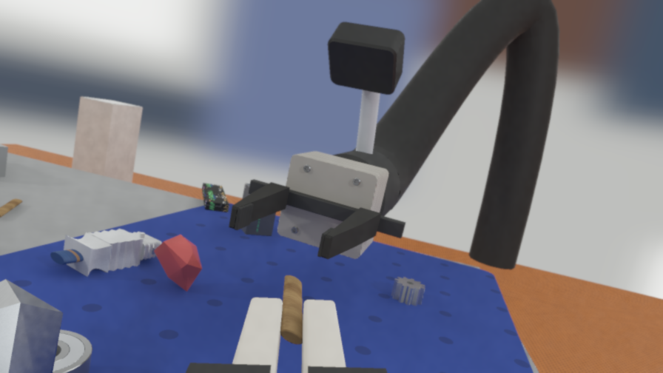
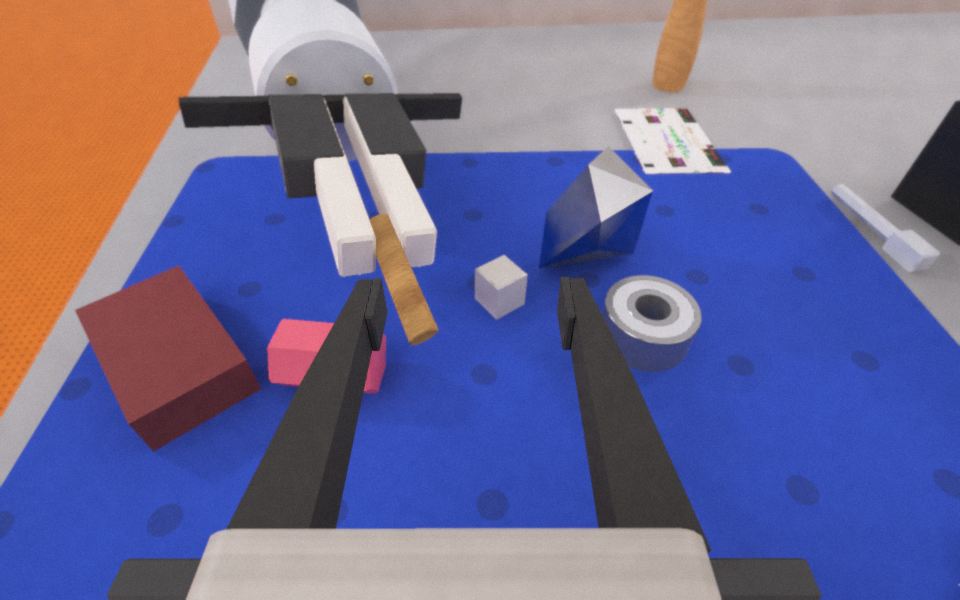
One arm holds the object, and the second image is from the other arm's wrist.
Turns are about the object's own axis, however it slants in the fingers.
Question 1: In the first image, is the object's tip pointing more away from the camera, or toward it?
away
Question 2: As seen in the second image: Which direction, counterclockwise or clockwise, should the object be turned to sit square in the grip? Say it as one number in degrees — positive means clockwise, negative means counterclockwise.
27
